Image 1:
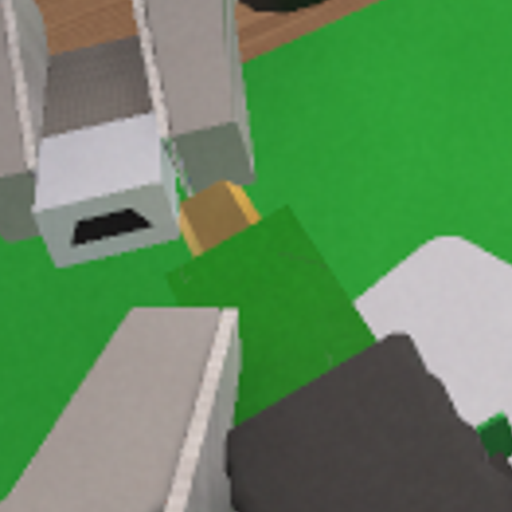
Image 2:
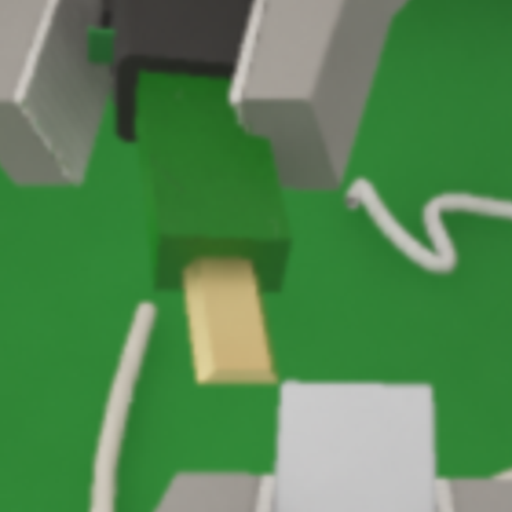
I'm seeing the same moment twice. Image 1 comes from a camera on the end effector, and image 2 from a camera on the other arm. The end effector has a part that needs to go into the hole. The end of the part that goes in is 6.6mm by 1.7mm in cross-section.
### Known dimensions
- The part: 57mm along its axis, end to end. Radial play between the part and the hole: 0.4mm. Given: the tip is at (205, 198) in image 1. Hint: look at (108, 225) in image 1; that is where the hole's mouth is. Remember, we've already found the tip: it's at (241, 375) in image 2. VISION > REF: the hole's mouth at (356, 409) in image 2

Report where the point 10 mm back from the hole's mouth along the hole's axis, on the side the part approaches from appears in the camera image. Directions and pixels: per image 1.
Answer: (108, 289)

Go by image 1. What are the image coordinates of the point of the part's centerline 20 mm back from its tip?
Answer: (270, 316)

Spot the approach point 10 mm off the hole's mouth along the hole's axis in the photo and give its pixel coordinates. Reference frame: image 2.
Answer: (358, 318)

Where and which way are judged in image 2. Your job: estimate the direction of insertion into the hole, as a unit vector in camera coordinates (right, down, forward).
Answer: [0.01, 0.82, -0.57]

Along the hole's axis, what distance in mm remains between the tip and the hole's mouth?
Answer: 1.9 mm

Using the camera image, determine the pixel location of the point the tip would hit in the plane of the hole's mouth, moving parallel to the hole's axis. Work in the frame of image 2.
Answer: (239, 394)

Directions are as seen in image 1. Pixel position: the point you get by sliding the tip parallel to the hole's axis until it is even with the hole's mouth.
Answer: (203, 186)

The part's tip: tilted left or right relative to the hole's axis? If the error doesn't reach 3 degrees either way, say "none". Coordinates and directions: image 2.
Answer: Right
